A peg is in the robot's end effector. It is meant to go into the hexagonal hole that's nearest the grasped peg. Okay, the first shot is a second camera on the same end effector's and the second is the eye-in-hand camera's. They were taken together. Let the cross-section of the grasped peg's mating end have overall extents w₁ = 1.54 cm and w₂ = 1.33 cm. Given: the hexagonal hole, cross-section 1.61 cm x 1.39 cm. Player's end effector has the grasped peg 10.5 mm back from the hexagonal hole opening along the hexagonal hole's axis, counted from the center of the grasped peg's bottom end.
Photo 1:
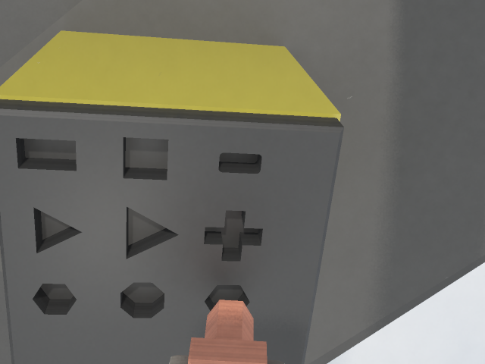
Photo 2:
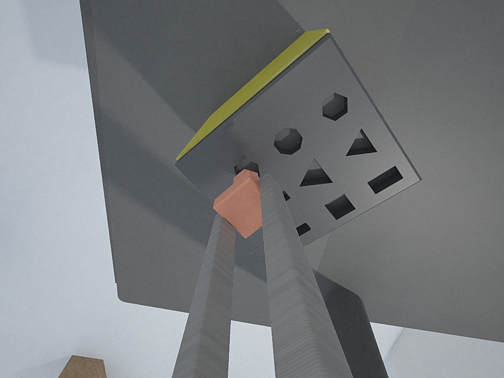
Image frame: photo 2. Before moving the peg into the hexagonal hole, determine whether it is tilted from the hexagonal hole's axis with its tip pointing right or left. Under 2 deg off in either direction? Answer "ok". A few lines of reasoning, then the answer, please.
Tip at (247, 181)
30 mm back along its center line: (247, 206)
If it were straight, that would be at (241, 210)
The difference has a component of 4.6 px right
At about 2.19 px/mm, that's 4.6 / 2.19 = 2.1 mm
Its rear end leans asin(2.1 / 30) = 4° that way, so its tip points left
Answer: left
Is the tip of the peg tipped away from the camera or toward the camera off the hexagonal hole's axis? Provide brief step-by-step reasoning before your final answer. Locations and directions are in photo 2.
If it were straight, the peg would be seen about 27° from end-on
It's seen about 22° from end-on
Its rear end leans 27 - 22 = 5° toward the camera, so its tip points away from the camera
Answer: away
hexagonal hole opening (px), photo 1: (227, 301)
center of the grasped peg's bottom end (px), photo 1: (230, 316)
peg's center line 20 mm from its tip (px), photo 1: (227, 358)
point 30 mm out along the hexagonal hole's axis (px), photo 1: (234, 361)
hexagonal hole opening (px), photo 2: (247, 171)
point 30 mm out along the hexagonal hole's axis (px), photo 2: (242, 197)
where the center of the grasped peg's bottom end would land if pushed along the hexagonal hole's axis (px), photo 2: (248, 173)
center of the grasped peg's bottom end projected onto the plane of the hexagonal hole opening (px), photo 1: (227, 298)
